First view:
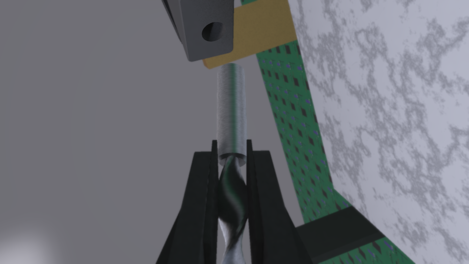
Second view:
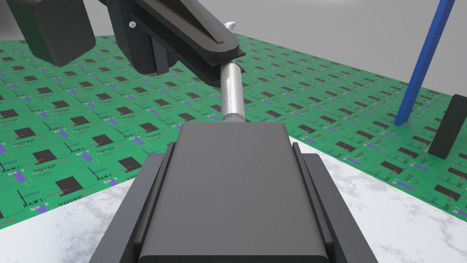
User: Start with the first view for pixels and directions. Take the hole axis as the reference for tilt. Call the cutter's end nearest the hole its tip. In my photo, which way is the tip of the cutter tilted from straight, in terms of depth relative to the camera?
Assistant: Away from the camera
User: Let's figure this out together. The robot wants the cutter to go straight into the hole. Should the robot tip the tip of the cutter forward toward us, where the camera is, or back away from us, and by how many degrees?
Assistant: Forward toward us, 6.8 degrees.
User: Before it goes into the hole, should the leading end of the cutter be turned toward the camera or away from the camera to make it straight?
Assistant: toward
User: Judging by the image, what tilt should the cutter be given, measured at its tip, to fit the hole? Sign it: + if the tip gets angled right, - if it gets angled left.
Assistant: -16.4°
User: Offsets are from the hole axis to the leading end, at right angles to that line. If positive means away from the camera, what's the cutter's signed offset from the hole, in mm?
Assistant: -2 mm
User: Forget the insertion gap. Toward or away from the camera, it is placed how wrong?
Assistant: Too much toward the camera
